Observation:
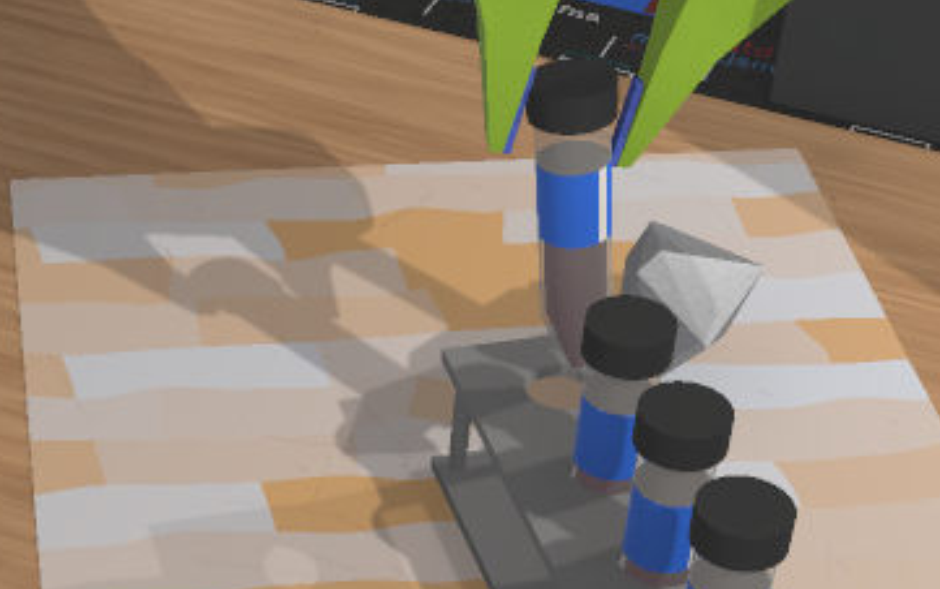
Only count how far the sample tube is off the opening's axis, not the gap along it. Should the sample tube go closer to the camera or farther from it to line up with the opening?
Closer
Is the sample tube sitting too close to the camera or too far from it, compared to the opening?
Too far
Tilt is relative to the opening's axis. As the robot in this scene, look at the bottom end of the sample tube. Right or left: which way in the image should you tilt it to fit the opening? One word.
left
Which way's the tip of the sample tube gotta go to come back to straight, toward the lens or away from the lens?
Away
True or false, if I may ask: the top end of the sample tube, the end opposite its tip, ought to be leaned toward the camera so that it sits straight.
True
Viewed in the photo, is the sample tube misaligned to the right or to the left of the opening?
Right
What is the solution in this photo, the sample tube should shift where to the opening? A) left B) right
A
